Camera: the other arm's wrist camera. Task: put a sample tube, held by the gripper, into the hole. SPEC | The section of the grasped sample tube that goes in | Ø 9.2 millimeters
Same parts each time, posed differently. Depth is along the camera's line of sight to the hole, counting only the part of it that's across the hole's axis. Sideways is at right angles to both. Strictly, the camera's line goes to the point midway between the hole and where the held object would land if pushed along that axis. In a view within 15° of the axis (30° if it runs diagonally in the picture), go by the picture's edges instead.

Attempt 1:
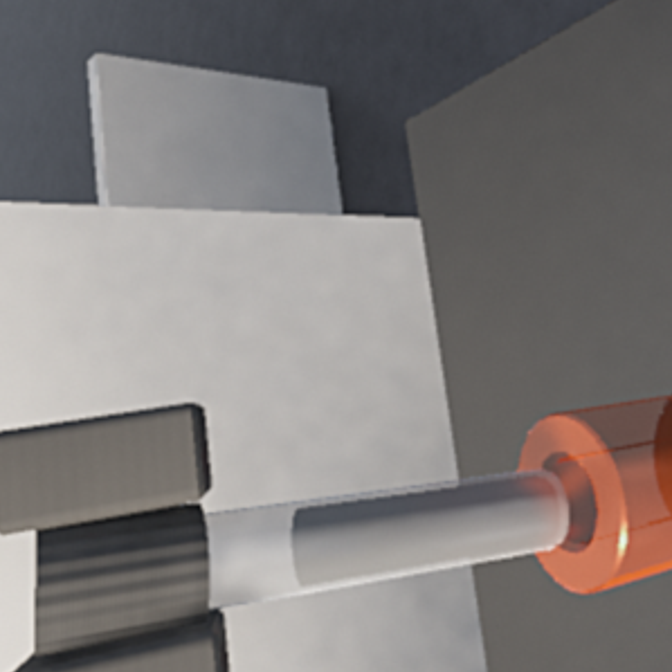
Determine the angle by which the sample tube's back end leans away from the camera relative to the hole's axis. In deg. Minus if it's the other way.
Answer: 7.1

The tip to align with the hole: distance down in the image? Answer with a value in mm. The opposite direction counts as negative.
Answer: -0.2

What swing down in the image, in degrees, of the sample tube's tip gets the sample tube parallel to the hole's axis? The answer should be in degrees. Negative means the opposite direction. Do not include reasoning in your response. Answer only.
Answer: -3.5

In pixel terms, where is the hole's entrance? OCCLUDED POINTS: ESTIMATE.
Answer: (565, 501)

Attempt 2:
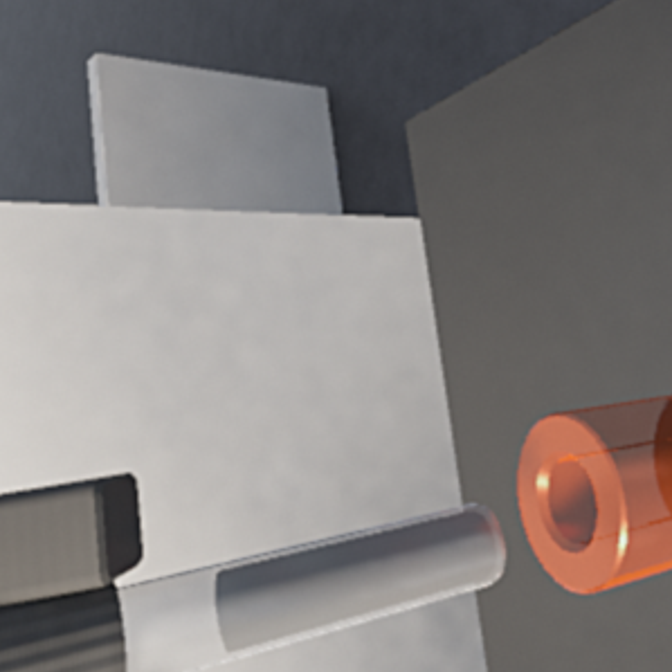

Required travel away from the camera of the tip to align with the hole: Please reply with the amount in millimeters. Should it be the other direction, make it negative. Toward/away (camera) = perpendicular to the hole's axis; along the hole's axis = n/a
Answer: -3.6

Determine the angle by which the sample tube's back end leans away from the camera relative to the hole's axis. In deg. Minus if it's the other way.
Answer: 3.9

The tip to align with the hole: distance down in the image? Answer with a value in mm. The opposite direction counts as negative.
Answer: -2.3

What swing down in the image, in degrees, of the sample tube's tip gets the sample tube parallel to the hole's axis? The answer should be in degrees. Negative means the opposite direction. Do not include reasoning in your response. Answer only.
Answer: 0.9

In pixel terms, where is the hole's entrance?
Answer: (565, 501)

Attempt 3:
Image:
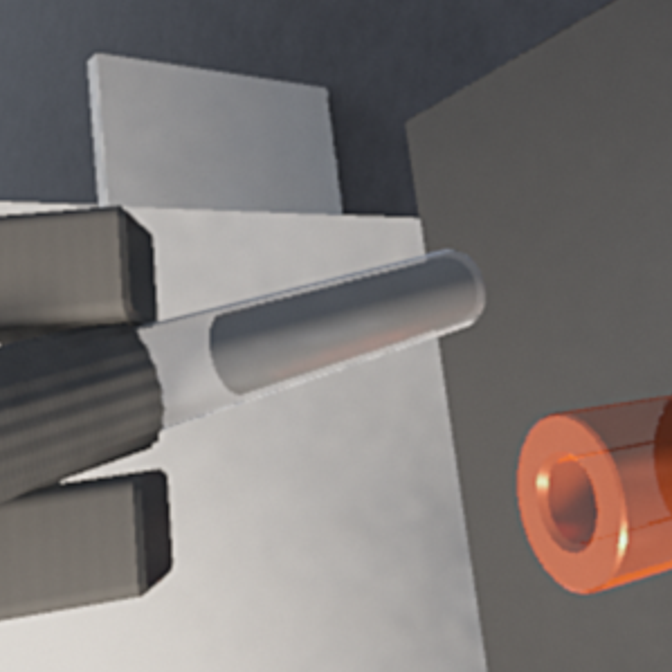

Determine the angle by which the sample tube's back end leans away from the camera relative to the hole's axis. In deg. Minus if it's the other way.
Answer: -11.1

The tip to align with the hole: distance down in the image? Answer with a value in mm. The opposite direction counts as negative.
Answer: 26.7

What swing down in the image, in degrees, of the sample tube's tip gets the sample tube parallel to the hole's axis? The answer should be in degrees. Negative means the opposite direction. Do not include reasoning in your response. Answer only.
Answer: 11.8

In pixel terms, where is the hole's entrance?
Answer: (565, 501)

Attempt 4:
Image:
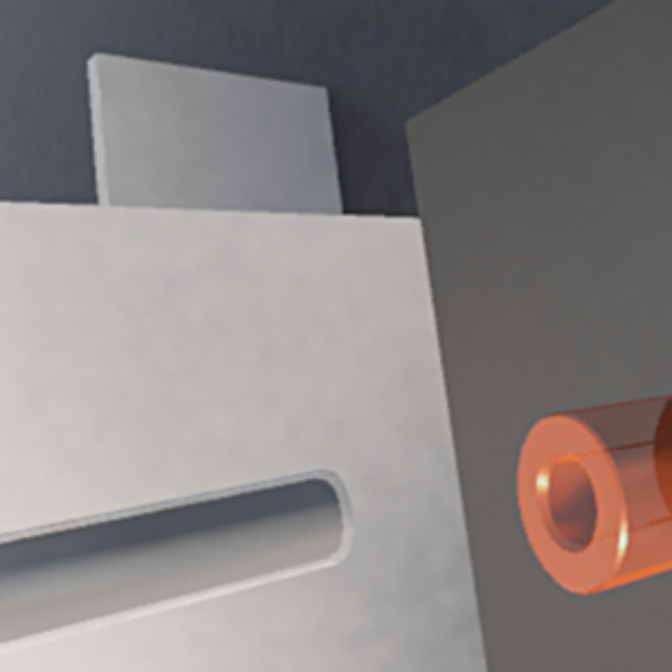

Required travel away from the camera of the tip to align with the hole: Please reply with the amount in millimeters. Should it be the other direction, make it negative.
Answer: 3.0

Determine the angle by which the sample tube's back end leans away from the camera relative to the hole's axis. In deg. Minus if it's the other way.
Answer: 1.4

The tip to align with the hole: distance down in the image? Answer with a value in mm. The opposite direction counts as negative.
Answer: 3.9

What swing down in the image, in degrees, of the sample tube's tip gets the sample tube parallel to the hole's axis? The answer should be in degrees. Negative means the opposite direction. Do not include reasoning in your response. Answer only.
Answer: 1.6

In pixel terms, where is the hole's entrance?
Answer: (565, 501)

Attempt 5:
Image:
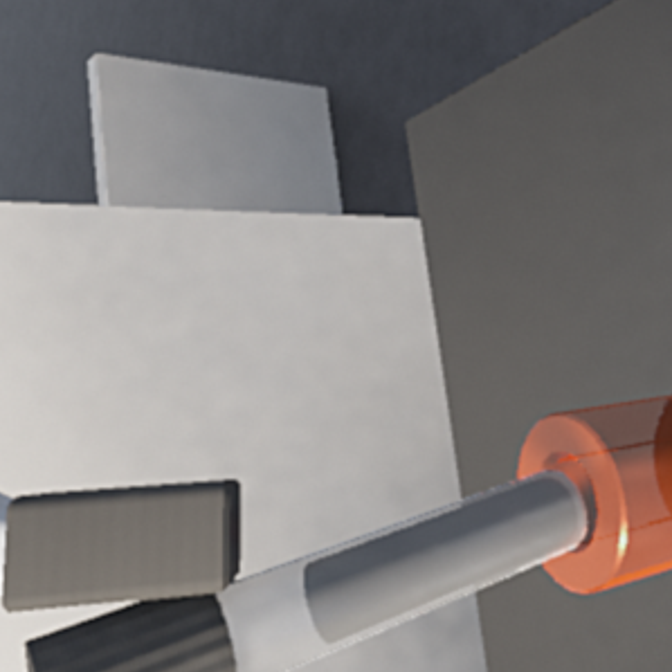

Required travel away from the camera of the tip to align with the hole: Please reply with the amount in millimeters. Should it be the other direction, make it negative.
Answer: 4.2

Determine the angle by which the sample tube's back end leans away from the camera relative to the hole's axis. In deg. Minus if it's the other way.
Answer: 3.1

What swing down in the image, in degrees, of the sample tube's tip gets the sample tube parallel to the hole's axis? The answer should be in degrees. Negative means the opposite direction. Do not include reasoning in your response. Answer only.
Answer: 6.8

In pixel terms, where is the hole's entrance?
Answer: (565, 501)

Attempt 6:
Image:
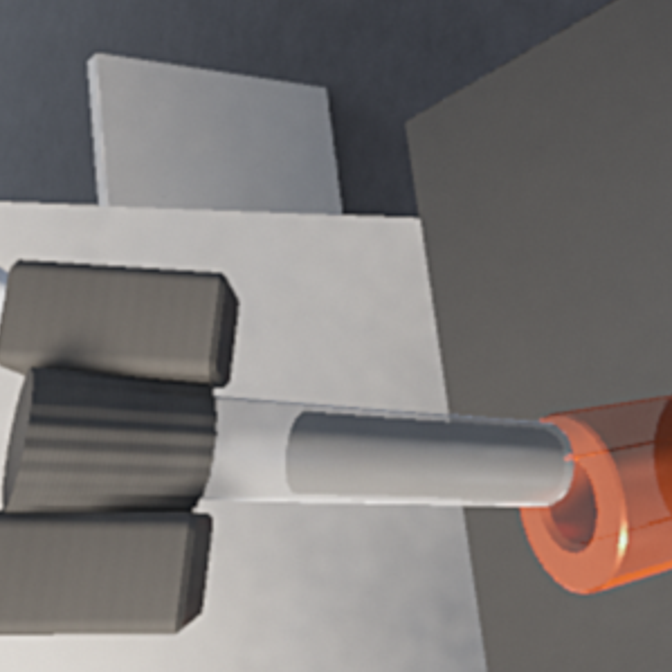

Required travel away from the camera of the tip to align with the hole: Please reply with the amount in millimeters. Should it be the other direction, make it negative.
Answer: 5.9

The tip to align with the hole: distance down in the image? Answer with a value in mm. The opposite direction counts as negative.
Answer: 4.5

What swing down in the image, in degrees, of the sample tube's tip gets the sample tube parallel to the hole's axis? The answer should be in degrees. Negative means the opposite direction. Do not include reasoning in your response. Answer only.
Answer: -10.9

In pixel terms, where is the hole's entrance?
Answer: (565, 501)

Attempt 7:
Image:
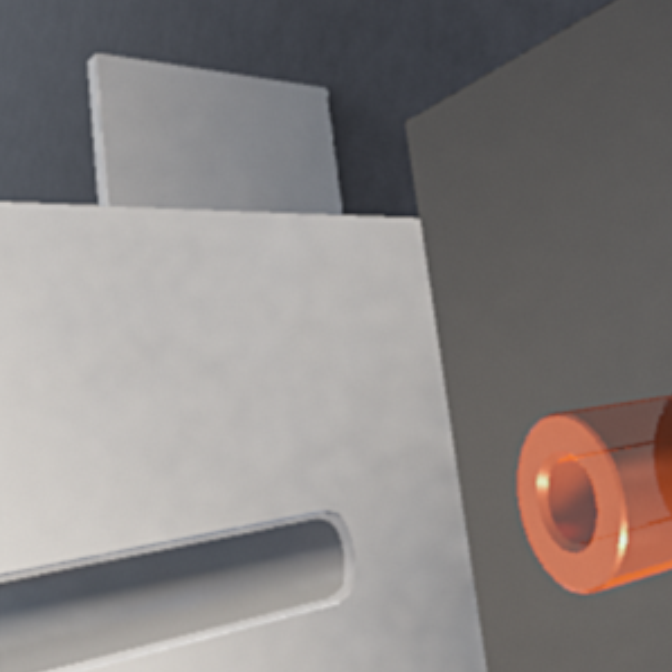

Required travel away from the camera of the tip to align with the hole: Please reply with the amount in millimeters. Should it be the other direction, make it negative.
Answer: 0.0

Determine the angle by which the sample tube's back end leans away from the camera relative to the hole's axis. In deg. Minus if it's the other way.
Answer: 0.0

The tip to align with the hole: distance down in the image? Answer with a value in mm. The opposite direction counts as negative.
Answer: 0.0

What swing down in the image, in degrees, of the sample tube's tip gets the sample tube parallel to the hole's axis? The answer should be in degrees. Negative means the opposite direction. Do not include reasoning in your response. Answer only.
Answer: 0.0

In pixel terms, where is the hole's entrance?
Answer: (565, 501)

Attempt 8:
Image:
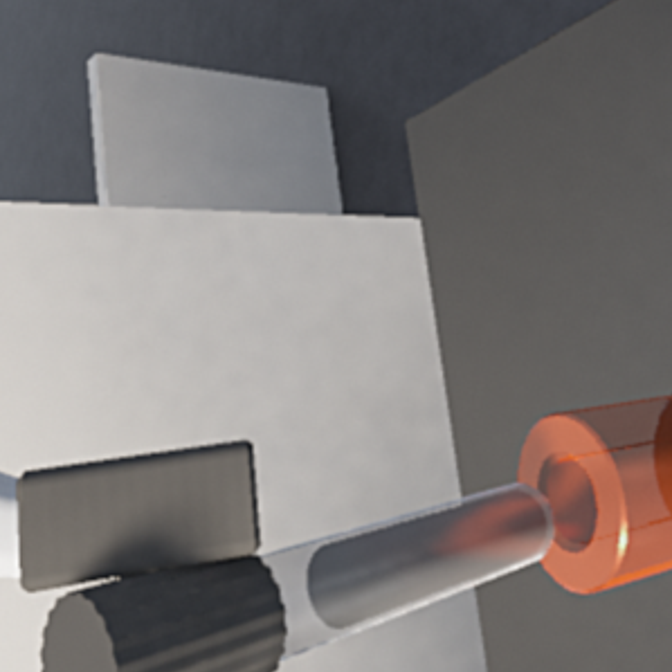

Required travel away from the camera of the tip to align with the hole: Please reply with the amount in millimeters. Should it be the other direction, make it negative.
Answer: -3.1

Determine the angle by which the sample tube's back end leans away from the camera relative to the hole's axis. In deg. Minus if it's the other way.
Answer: -16.8

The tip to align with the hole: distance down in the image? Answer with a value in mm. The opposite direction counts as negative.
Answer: -1.1

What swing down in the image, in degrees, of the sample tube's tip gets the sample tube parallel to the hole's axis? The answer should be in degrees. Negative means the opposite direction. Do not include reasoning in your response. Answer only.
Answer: 3.2

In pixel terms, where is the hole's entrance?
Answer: (565, 501)
